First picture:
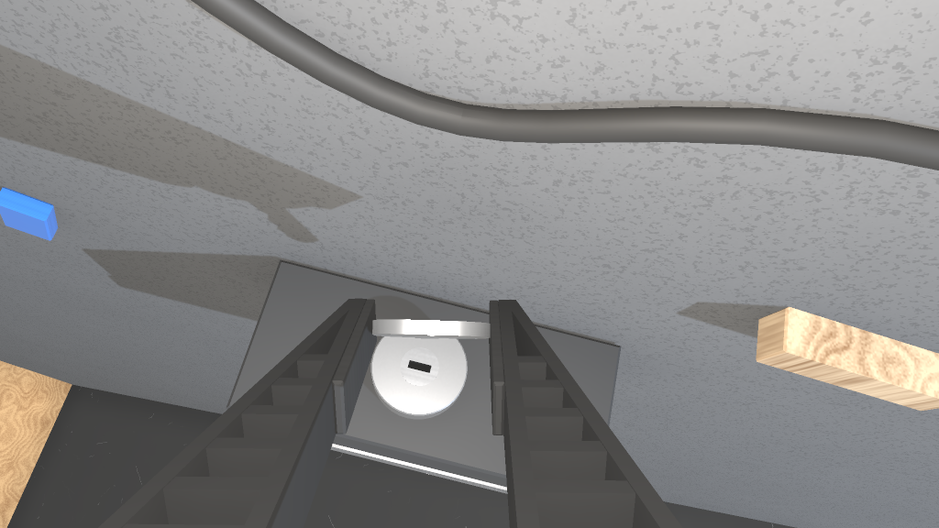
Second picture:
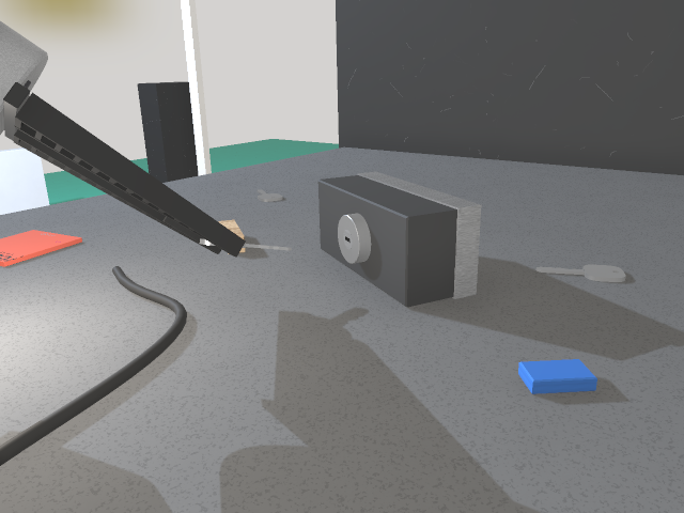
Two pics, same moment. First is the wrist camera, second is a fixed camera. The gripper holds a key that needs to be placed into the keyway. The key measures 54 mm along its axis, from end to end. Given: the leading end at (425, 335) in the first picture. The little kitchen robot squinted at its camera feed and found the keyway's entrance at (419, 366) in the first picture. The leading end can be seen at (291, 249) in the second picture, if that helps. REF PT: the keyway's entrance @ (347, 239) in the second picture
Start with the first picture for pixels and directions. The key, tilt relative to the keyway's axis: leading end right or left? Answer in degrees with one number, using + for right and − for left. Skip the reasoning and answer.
0

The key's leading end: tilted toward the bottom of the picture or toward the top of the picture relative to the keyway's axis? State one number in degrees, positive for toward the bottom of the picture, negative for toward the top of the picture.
-13

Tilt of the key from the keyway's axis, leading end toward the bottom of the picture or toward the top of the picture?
up

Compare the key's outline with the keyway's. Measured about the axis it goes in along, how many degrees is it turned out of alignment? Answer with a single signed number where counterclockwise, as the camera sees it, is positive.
+13 degrees
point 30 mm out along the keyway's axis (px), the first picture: (423, 344)
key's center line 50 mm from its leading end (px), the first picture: (432, 328)
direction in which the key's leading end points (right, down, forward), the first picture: [-0.09, 0.13, 0.99]
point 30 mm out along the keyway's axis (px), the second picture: (303, 246)
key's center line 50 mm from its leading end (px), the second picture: (208, 242)
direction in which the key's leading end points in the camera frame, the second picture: [0.90, 0.08, 0.43]
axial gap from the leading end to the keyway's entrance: 3.84 cm
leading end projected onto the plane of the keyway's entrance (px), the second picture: (347, 240)
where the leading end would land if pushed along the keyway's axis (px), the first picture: (420, 365)
